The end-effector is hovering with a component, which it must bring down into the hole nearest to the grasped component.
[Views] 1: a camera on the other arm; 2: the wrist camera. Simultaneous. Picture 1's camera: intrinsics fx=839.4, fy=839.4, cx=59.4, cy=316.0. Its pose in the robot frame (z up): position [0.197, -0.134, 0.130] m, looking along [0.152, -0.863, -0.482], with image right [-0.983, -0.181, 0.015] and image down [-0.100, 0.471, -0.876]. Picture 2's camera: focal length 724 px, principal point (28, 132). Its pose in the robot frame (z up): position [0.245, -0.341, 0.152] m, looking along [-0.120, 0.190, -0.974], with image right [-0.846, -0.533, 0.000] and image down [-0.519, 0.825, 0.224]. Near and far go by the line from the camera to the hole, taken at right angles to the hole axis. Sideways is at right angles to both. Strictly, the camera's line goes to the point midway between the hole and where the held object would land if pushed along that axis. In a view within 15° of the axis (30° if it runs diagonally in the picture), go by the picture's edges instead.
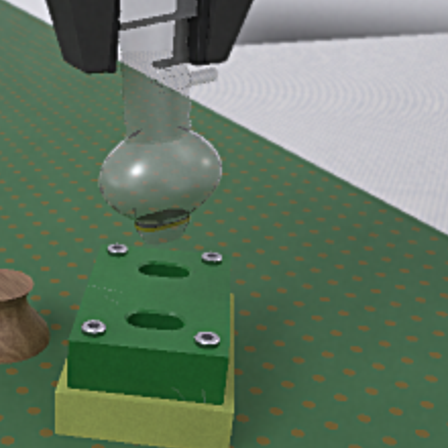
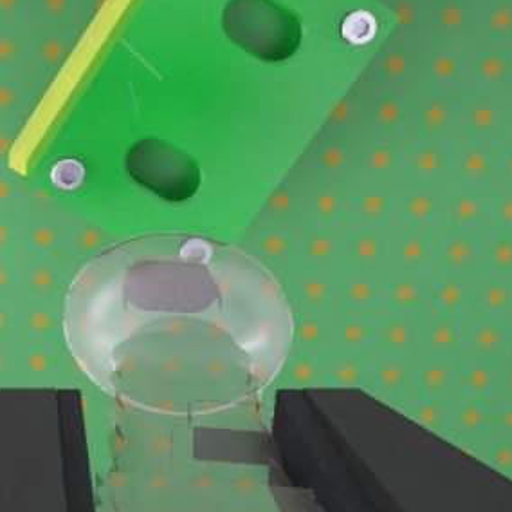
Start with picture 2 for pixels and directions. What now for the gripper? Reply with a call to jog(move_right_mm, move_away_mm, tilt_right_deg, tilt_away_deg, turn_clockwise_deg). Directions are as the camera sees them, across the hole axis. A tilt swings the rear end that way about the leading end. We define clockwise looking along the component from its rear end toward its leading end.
jog(7.2, -4.8, 6, 4, 32)
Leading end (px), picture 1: (163, 237)
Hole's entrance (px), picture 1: (155, 319)
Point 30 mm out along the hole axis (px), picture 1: (164, 209)
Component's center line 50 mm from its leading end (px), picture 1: (152, 13)
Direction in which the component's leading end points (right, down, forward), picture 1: [0.10, 0.85, 0.51]
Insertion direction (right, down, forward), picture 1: [-0.01, 0.88, 0.48]
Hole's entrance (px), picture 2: (164, 171)
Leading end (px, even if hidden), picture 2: (167, 272)
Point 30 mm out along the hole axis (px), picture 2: (203, 231)
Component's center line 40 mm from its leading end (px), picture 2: (194, 445)
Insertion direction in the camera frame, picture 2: [0.00, -0.22, 0.97]
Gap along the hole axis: 26.3 mm
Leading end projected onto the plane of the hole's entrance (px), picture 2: (140, 212)
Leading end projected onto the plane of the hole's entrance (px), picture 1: (155, 336)
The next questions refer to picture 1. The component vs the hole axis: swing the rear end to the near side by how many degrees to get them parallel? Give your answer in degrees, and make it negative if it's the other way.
-3
